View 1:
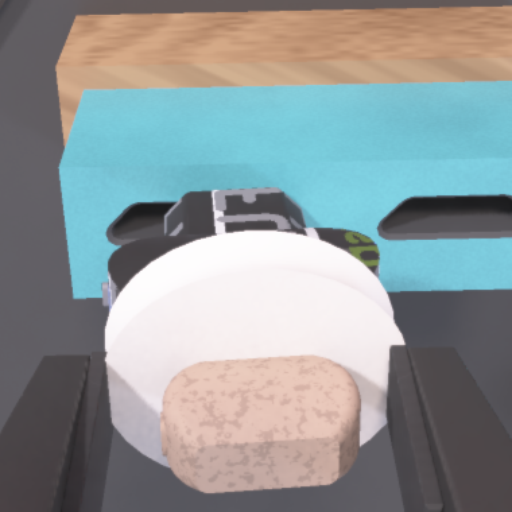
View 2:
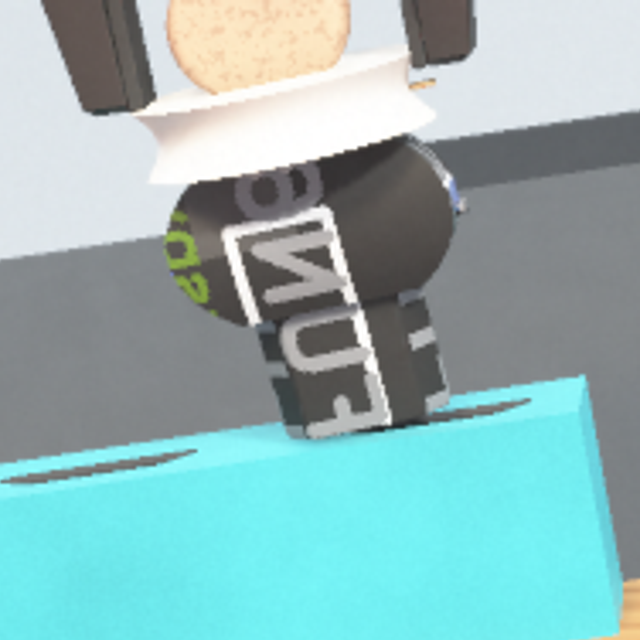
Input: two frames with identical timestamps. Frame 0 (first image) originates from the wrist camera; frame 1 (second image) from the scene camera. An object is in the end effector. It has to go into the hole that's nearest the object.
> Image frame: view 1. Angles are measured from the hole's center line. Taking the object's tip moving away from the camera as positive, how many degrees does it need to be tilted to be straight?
-2°
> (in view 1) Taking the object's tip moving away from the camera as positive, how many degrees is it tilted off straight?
2°
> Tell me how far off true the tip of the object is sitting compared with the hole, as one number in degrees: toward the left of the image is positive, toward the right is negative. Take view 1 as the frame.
4°
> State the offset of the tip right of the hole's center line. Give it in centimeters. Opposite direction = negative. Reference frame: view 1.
0.9
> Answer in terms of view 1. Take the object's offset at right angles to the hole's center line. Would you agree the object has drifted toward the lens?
Yes
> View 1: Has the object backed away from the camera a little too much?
No
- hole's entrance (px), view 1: [185, 223]
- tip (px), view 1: [232, 200]
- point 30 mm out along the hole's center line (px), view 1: [178, 312]
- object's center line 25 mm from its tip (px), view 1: [241, 267]
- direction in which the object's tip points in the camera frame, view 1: [-0.07, -0.41, 0.91]
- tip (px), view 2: [368, 424]
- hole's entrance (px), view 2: [433, 418]
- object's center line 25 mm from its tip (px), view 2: [327, 274]
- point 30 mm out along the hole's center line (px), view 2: [397, 235]
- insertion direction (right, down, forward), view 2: [0.14, 0.93, 0.35]
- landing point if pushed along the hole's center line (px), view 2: [370, 434]
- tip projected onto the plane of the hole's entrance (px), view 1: [232, 196]
